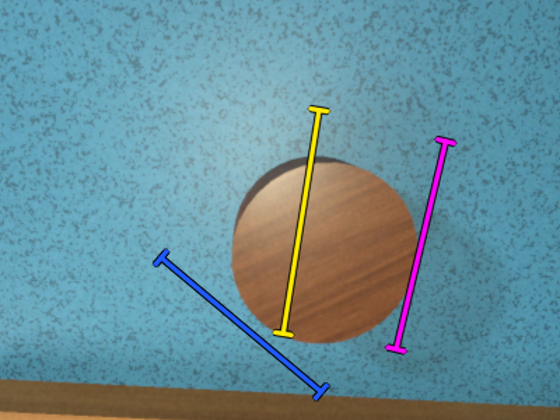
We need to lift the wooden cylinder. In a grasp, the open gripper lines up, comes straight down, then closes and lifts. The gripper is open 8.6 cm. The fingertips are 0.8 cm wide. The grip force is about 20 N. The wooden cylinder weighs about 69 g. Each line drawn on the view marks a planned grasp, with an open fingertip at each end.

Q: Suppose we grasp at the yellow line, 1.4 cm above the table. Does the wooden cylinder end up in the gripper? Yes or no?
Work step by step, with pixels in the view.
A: Open fingertips: (283, 333) and (319, 110)
Way in: clear.
The fingers overlap it by 2.1 cm from their tips.
Width at the pads: 6.3 cm
Once gripped, the pads press on it about 5° from head-on.
Weight: about 69 g
Center of mass: (317, 247), 0.7 cm horizontally from the middle of where it's gripped
The pads can hold that.
Answer: Yes
